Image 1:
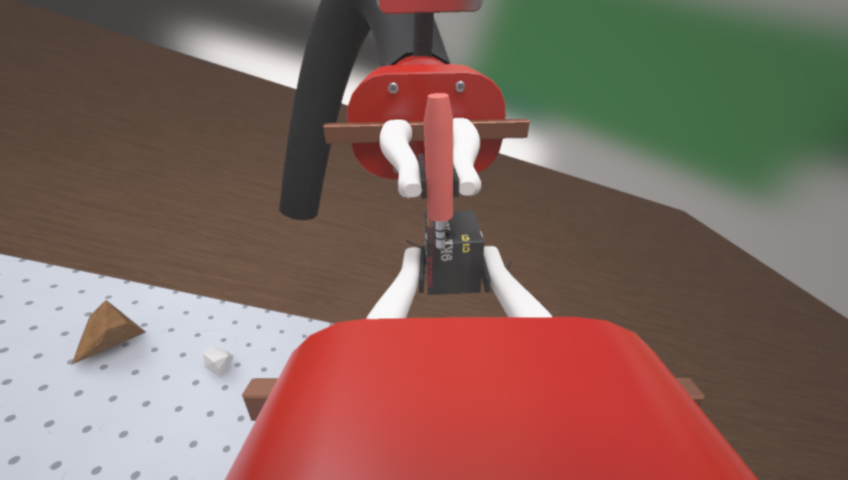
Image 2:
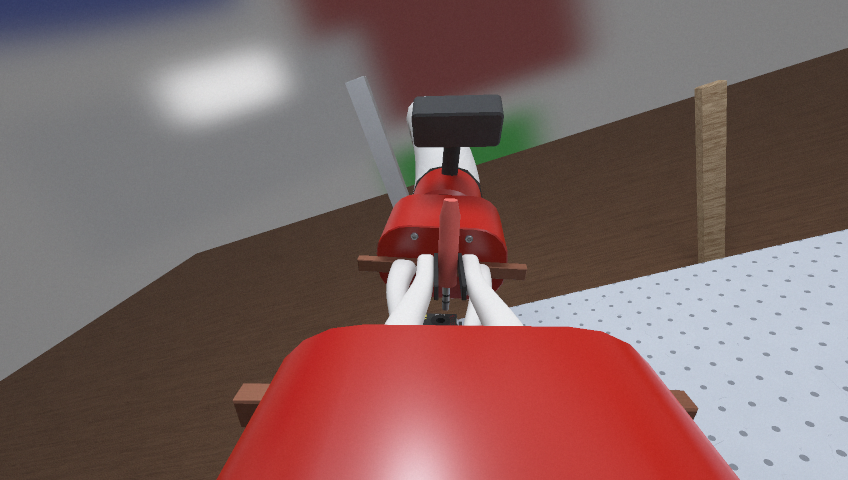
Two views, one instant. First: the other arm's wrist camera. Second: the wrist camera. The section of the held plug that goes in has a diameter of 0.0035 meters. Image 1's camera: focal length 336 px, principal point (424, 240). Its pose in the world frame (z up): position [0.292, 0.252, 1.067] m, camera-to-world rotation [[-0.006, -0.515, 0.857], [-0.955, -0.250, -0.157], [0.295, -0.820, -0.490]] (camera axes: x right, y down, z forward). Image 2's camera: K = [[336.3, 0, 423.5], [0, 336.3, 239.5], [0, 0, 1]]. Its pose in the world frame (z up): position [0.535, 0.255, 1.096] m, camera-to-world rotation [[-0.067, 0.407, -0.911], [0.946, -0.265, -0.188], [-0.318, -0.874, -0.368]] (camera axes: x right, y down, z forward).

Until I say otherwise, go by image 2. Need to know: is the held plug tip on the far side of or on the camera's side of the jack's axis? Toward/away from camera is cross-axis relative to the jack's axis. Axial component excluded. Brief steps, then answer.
Image 2: leading end at (445, 309), jack at (440, 320)
Image 1: leading end at (440, 246), jack at (444, 234)
Let g be the gap along the axis, d the offset away from image 2's camera, and s the offset to the right in image 2
s ≈ 2.1 mm
In image 2 it looks 5.3 mm out along the axis: 0.81 g + 0.58 d = 5.3
In image 1 it looks -4.6 mm out along the axis: 0.85 g - 0.53 d - 0.03 s = -4.6
Solving: g = 0.2 mm, d = 8.9 mm
Answer: Far side
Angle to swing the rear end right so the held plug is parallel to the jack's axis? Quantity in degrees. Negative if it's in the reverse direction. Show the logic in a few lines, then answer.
Leading end at (445, 309)
50 mm back along its center line: (450, 208)
If it were straight, that would be at (448, 209)
The difference has a component of 1.7 px right
At about 2.34 px/mm, that's 1.7 / 2.34 = 0.7 mm
Its rear end leans asin(0.7 / 50) = 1° that way, so its leading end points left
Answer: -1
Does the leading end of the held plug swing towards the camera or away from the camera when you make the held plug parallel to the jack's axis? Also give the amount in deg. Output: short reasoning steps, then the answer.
Leading end at (445, 309)
50 mm back along its center line: (450, 208)
If it were straight, that would be at (448, 209)
The difference has a component of 1.2 px away from the camera
At about 0.68 px/mm, that's 1.2 / 0.68 = 1.8 mm
Its rear end leans asin(1.8 / 50) = 2° that way, so its leading end points towards the camera
Answer: Away, 2°
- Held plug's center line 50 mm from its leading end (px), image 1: (438, 109)
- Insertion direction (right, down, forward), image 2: [0.00, 0.93, 0.38]
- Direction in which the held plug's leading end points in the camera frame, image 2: [-0.02, 0.94, 0.35]
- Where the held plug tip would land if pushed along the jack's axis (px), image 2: (445, 309)
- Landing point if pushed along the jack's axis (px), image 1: (440, 247)
